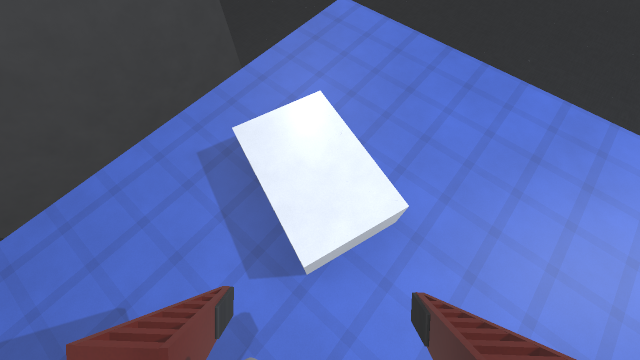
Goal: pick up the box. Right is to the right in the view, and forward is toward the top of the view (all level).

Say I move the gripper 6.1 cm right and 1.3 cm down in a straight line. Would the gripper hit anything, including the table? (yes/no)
no
